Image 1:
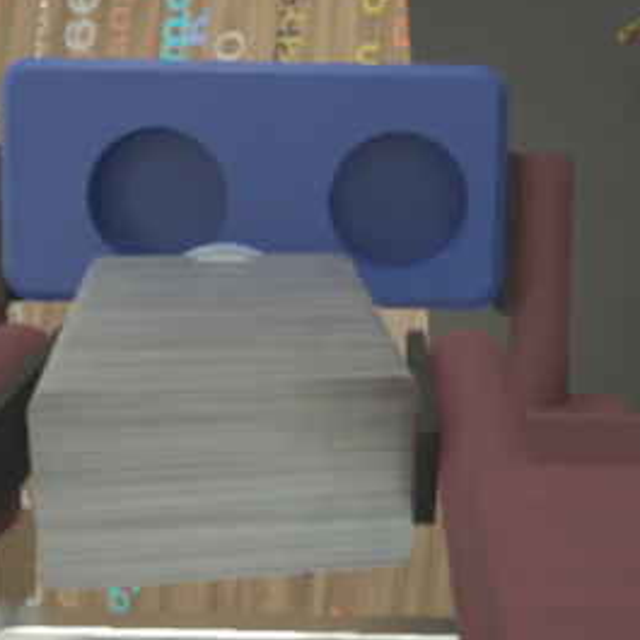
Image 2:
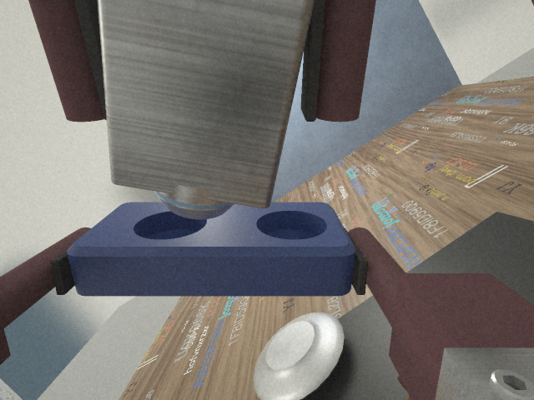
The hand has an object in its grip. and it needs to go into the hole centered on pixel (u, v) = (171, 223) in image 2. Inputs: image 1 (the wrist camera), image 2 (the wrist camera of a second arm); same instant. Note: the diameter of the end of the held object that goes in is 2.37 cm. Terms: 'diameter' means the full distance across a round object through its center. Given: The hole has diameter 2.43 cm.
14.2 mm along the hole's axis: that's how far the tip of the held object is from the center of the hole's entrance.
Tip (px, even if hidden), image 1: (223, 308)
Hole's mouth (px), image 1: (157, 198)
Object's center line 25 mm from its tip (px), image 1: (226, 370)
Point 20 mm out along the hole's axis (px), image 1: (126, 202)
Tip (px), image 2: (197, 201)
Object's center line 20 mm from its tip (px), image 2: (203, 133)
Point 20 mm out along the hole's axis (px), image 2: (164, 167)
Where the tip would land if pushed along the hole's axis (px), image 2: (201, 246)
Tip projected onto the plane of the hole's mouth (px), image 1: (236, 296)
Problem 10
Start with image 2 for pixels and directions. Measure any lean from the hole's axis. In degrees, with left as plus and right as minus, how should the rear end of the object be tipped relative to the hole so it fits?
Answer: +7.0°
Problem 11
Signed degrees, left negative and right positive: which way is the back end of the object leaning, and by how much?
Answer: +7.0°
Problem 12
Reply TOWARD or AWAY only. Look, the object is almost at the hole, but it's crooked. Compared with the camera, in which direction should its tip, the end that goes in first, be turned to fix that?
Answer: TOWARD
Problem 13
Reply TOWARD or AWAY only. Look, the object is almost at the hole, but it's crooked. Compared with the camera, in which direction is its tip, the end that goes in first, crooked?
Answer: AWAY
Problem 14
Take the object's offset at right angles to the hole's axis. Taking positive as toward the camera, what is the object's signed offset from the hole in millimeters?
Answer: +19.9 mm
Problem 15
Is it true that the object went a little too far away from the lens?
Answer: No
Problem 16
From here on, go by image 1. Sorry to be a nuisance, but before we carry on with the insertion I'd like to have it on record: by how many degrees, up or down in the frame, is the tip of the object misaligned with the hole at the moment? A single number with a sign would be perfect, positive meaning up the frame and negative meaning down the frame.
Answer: +10.3°
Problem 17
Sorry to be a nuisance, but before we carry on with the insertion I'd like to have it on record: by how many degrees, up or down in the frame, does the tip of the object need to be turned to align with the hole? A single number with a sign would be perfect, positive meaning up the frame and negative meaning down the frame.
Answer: -10.3°
